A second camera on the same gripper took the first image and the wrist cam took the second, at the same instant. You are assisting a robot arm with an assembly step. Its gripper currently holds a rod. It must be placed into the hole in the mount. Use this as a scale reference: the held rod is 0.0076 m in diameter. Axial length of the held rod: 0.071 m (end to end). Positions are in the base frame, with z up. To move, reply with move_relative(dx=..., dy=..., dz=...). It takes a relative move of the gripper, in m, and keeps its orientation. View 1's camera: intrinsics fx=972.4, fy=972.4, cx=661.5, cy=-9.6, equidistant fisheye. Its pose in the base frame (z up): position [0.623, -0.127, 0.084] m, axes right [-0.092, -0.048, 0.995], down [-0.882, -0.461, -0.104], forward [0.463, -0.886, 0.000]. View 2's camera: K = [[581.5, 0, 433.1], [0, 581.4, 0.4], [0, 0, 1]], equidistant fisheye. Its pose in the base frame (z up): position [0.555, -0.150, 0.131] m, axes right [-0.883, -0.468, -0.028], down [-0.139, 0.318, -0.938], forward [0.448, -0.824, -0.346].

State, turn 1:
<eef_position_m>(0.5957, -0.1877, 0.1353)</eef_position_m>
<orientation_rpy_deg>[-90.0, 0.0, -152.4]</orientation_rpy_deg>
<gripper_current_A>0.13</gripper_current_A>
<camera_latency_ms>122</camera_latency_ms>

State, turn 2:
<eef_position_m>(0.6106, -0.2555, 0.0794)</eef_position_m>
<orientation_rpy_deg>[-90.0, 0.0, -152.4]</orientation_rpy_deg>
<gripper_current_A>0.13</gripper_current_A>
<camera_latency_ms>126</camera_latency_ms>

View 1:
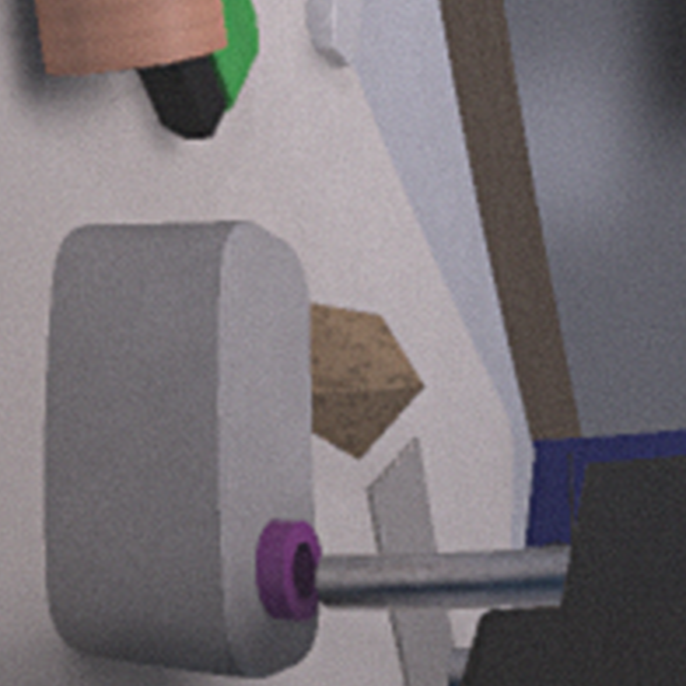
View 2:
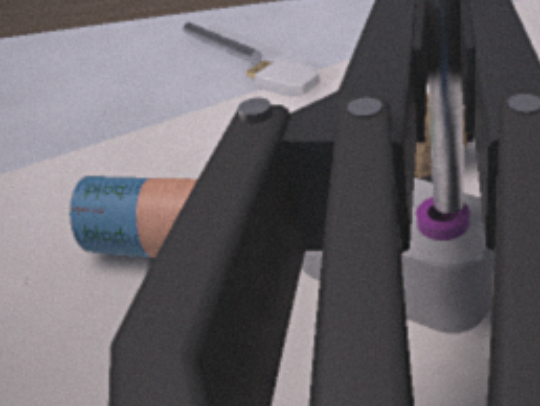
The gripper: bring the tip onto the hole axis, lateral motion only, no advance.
move_relative(dx=0.0014, dy=0.0007, dz=0.0000)
